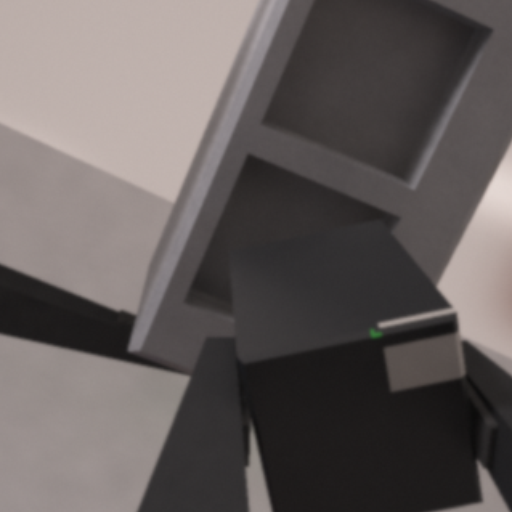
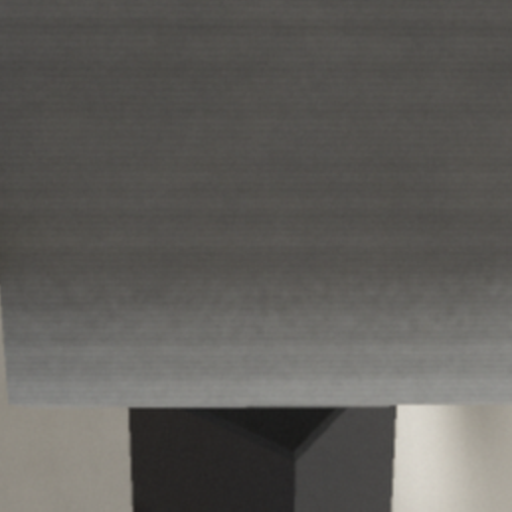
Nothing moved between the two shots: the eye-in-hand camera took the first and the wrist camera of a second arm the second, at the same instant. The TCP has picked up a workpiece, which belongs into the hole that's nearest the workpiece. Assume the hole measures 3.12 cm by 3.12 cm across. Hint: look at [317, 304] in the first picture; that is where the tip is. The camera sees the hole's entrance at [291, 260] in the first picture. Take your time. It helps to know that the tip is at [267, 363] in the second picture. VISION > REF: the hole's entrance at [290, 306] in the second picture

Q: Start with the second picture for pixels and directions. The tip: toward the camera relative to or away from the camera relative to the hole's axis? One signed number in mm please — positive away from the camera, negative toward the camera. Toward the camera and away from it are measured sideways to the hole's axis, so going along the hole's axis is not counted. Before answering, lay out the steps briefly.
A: The second picture: tip at [267, 363], hole at [290, 306]
The first picture: tip at [317, 304], hole at [291, 260]
Let g be the gap along the axis, d the offset away from the second picture's camera, and s the offset to the right in the second picture
s ≈ -2.9 mm
In the second picture it looks 7.4 mm out along the axis: 0.85 g - 0.53 d - 0.01 s = 7.4
In the first picture it looks 8.9 mm out along the axis: 0.31 g + 0.62 d - 0.72 s = 8.9
Solving: g = 11.8 mm, d = 5.1 mm
So: 5.1
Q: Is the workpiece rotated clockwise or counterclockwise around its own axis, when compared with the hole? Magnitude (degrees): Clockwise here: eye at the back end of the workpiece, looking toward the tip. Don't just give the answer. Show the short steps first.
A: Across its tip, its midline runs from [194, 333] to [347, 396]
Matched to the hole, that would run from [174, 363] to [360, 362]
So it's rolled about 35° counterclockwise
So: Counterclockwise, 35°
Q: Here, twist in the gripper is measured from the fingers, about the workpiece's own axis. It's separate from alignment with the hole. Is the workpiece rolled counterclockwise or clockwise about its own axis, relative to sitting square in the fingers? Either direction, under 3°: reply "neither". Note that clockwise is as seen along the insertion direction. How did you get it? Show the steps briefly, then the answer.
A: Across its tip, its midline runs from [194, 333] to [347, 396]
Square in the fingers, that would run from [183, 343] to [356, 383]
So it's rolled about 13° counterclockwise
So: Counterclockwise
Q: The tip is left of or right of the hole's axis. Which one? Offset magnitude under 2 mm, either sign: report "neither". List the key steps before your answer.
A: Tip at [267, 363], hole at [290, 306]
Gap along the axis ≈ 11.8 mm
Pushed straight in, it lands at [267, 285]
Its miss has a component of 22.3 px left
Scale that way ≈ 7.75 px/mm
Offset = 22.3 / 7.75 = 2.9 mm
So: Left
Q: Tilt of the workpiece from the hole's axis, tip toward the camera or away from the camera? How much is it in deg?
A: 0°
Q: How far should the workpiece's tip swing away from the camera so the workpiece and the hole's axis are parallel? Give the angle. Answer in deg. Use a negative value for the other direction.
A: 0
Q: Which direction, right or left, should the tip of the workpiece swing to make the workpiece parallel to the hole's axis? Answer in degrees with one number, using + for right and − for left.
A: 0
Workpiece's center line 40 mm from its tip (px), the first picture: [357, 412]
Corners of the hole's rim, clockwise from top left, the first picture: [247, 153], [401, 217], [330, 359], [183, 302]
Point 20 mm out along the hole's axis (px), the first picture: [302, 296]
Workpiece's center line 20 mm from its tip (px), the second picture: [266, 485]
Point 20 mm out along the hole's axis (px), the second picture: [288, 439]
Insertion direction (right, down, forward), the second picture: [0.01, -0.96, -0.28]
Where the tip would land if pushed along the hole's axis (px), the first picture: [309, 283]
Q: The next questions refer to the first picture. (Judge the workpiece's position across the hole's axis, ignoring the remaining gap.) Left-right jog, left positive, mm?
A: 1.9 mm
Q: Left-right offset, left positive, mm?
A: -1.9 mm
